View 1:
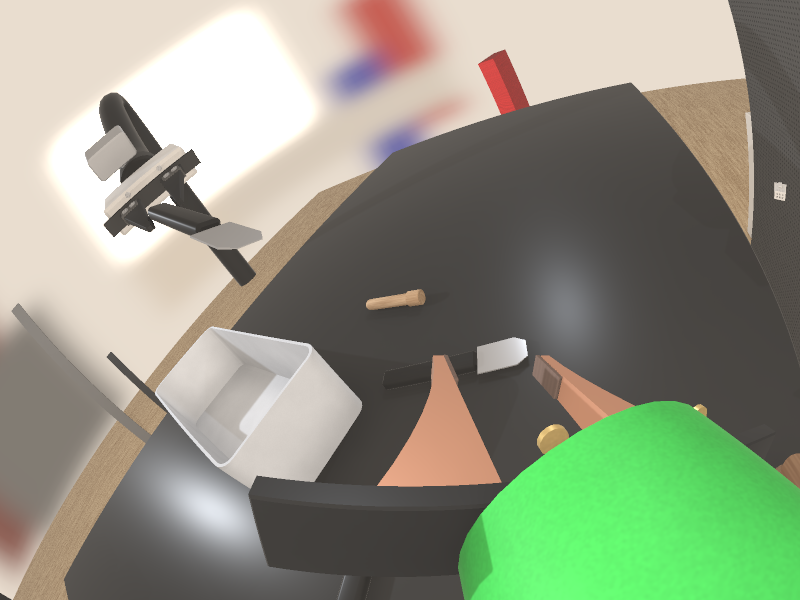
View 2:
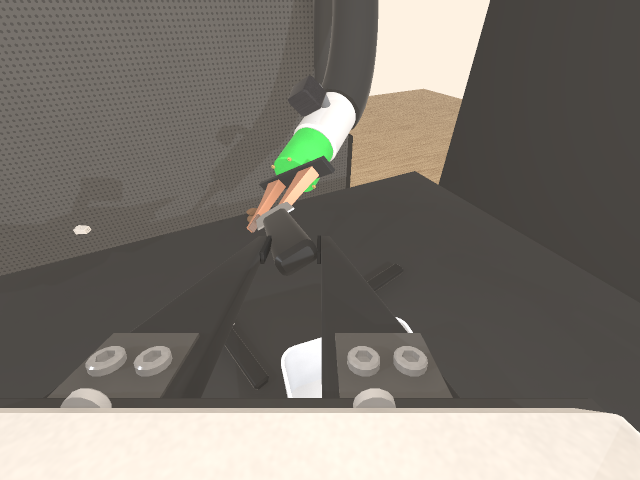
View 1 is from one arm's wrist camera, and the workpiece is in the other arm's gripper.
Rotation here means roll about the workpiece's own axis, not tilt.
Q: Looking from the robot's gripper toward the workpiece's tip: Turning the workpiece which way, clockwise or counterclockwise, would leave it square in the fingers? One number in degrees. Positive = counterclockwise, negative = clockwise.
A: -29
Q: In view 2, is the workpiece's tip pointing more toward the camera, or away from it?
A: away
